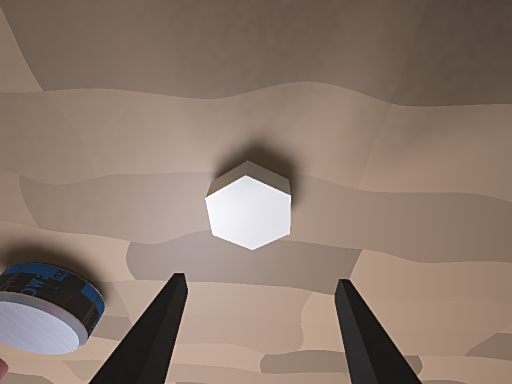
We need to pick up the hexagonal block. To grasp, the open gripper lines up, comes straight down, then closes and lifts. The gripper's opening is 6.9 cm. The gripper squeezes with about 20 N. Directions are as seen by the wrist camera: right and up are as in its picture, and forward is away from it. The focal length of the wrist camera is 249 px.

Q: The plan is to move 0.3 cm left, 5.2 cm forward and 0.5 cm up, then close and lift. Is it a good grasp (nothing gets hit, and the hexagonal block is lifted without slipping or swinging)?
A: No.

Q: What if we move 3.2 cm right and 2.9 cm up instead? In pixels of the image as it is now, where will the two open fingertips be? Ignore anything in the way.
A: (254, 219) and (406, 224)

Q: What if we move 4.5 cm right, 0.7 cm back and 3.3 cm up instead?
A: (284, 210) and (446, 215)

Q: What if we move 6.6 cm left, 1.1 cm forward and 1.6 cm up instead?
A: (63, 242) and (198, 246)

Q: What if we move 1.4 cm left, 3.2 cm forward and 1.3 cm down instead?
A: (176, 284) and (294, 288)
